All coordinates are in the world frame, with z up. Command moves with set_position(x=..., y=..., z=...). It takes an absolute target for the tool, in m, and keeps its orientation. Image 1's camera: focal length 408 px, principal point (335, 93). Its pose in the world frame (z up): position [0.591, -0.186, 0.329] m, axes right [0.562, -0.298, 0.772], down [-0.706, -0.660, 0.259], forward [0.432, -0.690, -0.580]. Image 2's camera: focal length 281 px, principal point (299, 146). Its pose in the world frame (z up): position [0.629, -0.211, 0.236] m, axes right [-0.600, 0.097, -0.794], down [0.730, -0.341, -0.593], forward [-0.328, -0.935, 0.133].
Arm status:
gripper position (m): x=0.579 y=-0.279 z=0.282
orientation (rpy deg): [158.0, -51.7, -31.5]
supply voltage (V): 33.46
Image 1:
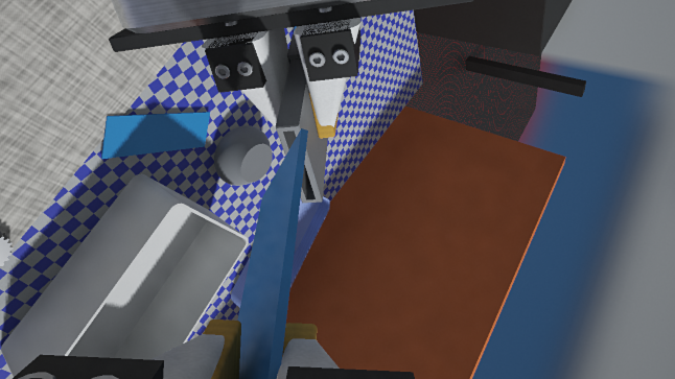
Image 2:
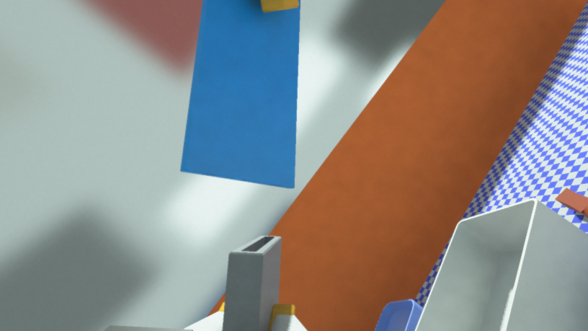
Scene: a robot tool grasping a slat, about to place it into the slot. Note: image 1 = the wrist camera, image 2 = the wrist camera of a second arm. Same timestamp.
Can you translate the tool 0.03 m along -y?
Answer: set_position(x=0.579, y=-0.309, z=0.282)
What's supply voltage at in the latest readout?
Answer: 33.46 V
